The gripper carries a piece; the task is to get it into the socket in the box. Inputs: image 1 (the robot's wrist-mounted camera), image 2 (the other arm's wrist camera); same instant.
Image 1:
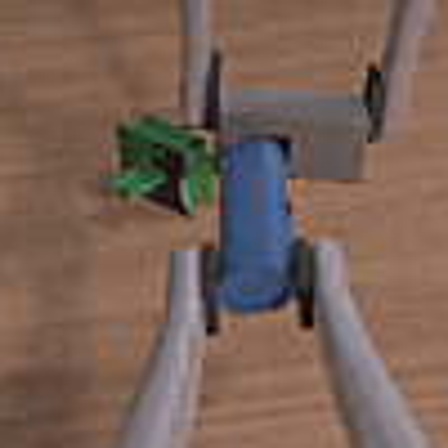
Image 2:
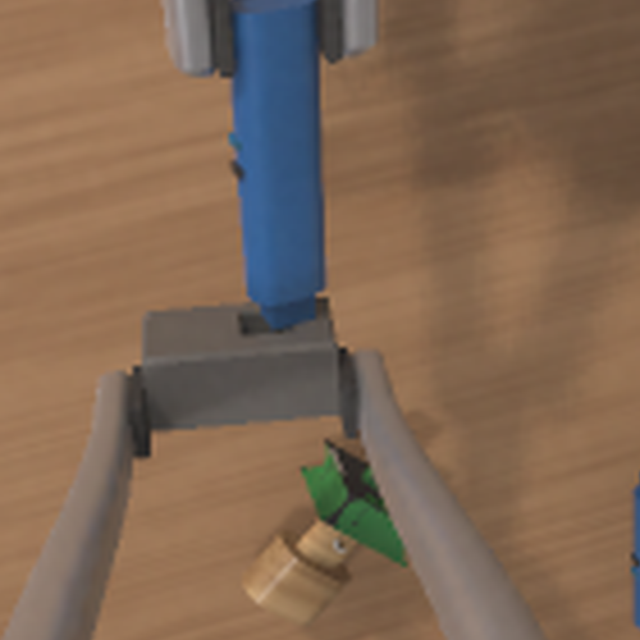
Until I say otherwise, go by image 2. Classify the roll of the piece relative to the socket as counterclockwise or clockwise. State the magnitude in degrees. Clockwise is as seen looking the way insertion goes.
Hard to tell from this view: somewhere between 10 degrees clockwise and 21 degrees counterclockwise. I'd look again from closer, or from another side.

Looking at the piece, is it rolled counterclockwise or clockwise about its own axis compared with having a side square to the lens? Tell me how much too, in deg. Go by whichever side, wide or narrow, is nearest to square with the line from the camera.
Can't tell exactly from this view: probably between 11 degrees clockwise and 29 degrees counterclockwise. A closer look or another angle would help.
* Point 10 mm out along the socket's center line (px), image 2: (263, 274)

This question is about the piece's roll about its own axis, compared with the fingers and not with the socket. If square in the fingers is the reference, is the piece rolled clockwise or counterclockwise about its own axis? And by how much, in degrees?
Hard to tell from this view: probably between 3 degrees counterclockwise and 34 degrees counterclockwise. I'd look again from closer, or from another side.
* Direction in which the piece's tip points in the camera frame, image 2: [0.03, 0.82, 0.57]

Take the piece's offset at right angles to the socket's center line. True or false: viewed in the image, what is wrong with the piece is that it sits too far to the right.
True

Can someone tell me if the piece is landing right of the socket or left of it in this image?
It's landing right of it.
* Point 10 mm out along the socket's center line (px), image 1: (270, 169)
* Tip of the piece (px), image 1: (250, 150)
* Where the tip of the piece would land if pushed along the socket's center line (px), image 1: (250, 150)
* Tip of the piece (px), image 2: (288, 317)
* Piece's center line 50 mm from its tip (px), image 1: (256, 269)
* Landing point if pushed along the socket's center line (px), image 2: (288, 318)
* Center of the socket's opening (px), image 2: (266, 321)

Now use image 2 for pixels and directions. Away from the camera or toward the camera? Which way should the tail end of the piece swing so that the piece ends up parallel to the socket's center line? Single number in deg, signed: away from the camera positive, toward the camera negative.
-1
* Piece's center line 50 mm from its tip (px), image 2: (273, 46)
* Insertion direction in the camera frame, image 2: [0.03, 0.81, 0.59]
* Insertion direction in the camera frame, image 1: [-0.07, -0.44, 0.89]
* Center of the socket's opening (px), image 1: (268, 149)
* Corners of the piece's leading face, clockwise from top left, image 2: (261, 314), (302, 303), (314, 319), (273, 330)
